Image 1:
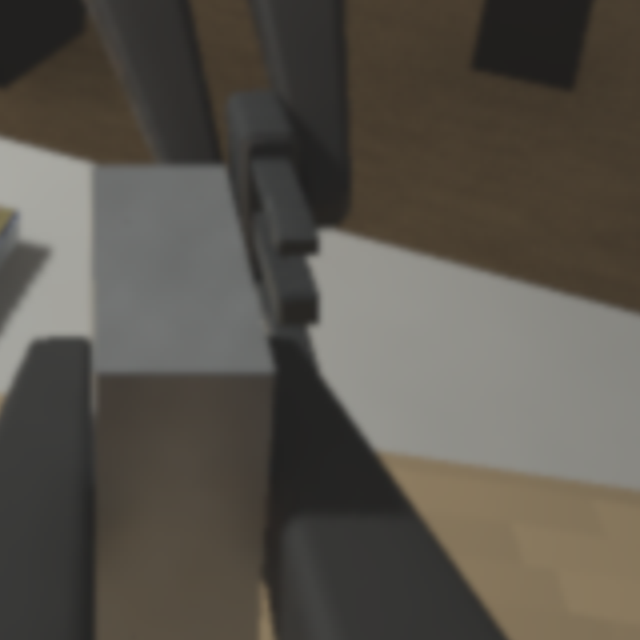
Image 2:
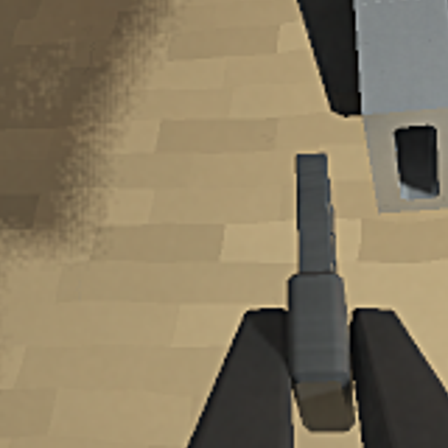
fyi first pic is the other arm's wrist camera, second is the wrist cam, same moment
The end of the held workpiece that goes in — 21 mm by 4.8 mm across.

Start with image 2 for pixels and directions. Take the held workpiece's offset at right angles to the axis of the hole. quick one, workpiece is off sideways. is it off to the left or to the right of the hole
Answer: to the left
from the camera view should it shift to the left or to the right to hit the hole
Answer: to the right
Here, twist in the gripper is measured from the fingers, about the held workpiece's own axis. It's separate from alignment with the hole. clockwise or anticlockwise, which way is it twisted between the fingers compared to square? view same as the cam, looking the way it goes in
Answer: anticlockwise
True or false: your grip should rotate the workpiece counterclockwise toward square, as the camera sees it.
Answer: False
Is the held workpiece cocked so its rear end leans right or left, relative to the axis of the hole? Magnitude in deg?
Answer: right, 1°
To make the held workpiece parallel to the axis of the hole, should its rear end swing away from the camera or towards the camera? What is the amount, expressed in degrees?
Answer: away, 1°
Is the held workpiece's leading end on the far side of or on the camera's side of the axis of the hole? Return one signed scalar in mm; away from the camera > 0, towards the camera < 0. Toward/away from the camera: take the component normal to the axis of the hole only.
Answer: 4.1
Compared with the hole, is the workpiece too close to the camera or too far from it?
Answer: Too far
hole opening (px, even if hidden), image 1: [155, 289]
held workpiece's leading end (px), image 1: [299, 312]
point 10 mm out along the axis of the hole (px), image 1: [150, 243]
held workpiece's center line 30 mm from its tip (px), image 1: [259, 184]
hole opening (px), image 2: [417, 164]
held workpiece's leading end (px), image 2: [315, 184]
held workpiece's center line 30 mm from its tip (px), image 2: [323, 375]
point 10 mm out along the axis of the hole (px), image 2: [424, 223]
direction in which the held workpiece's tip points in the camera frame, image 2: [-0.01, -0.77, 0.64]
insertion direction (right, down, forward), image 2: [0.00, -0.78, 0.63]
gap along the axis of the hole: 0.3 mm
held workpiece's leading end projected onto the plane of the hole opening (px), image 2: [315, 182]
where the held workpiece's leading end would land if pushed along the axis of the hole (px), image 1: [299, 314]
